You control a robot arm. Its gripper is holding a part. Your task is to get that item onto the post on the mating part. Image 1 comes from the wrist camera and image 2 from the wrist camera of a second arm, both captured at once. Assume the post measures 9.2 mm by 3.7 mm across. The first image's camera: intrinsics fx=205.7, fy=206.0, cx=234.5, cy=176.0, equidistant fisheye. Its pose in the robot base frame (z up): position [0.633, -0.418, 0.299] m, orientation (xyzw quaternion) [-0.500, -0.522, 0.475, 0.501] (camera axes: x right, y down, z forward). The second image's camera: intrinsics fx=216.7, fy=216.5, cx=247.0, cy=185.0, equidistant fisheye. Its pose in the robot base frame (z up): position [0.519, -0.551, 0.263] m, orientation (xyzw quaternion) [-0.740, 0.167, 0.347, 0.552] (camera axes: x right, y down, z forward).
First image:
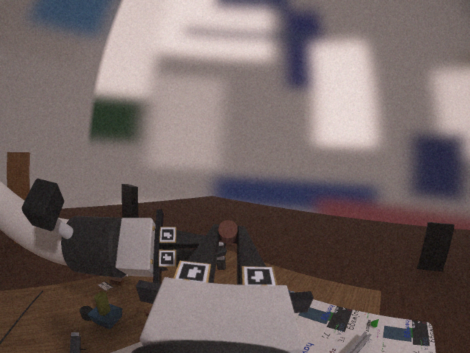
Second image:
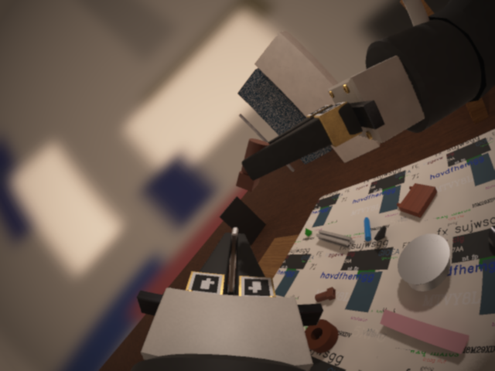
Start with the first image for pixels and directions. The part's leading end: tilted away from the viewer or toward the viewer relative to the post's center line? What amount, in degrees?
away, 9.3°
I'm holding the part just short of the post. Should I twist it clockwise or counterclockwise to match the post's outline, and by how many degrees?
Counterclockwise, 15.1 degrees.
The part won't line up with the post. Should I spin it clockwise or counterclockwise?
Spin it 15.1° counterclockwise.
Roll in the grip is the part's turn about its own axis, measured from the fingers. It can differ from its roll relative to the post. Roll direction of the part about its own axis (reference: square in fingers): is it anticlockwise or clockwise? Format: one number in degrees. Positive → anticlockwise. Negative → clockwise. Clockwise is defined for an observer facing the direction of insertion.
-9.3
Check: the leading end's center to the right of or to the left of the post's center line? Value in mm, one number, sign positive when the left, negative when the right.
-9.8
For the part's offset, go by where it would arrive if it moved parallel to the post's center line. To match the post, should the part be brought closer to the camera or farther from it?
Farther
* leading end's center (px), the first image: (229, 237)
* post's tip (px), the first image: (218, 243)
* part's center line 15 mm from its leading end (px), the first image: (228, 233)
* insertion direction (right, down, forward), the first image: [-0.03, 0.61, 0.79]
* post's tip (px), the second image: (235, 230)
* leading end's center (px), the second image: (247, 184)
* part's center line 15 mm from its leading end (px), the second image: (253, 163)
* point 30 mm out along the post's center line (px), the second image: (238, 188)
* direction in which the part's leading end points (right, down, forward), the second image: [-0.24, 0.89, 0.39]
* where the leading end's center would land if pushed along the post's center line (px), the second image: (243, 223)
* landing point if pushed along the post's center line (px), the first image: (229, 248)
